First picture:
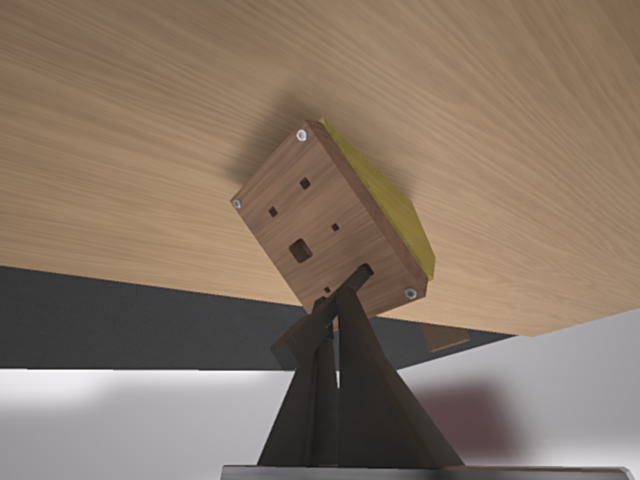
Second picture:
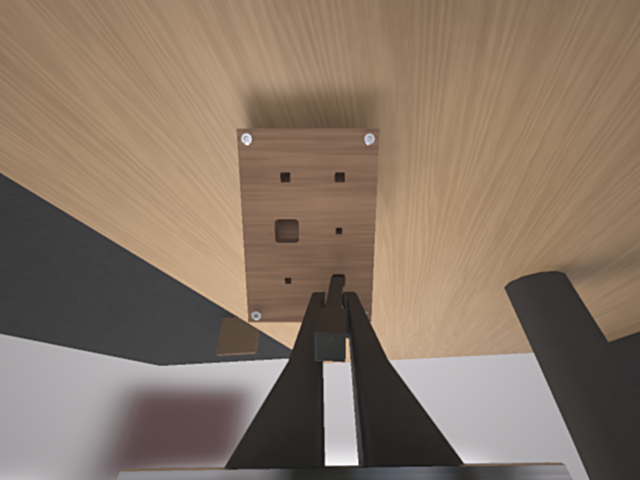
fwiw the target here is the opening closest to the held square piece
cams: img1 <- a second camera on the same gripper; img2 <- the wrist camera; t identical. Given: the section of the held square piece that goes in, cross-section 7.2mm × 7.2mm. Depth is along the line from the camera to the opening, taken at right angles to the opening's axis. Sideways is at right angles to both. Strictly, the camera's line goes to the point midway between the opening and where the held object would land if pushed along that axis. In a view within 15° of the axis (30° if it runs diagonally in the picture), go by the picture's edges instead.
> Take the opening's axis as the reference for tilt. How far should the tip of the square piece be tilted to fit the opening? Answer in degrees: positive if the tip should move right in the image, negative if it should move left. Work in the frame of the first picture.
-5°
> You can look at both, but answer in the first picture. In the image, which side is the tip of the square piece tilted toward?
Right
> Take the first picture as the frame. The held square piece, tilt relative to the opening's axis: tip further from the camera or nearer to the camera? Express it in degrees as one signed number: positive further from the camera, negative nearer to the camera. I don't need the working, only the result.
-4
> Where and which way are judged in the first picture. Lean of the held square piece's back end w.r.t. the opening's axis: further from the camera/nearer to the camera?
Further
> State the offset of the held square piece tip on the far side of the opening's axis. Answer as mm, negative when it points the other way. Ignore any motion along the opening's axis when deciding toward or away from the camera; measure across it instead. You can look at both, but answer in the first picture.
+1.2
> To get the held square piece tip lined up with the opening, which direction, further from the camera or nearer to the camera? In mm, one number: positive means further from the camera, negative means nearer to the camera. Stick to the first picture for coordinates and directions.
-1.2
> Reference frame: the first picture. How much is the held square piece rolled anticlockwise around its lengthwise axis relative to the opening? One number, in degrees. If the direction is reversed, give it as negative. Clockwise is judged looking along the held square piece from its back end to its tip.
0
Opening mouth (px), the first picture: [365, 270]
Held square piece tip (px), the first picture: [362, 274]
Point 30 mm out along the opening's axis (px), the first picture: [347, 298]
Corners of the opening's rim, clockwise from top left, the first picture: [355, 267], [366, 261], [375, 273], [363, 279]
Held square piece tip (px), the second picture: [336, 282]
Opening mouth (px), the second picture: [338, 280]
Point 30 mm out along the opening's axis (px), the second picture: [343, 302]
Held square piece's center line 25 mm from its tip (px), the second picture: [335, 298]
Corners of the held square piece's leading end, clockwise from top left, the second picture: [330, 276], [342, 277], [342, 289], [330, 288]
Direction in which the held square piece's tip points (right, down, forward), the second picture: [0.10, -0.14, 0.99]
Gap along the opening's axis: 3.1 mm
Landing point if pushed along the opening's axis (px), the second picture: [336, 281]
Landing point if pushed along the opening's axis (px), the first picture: [363, 272]
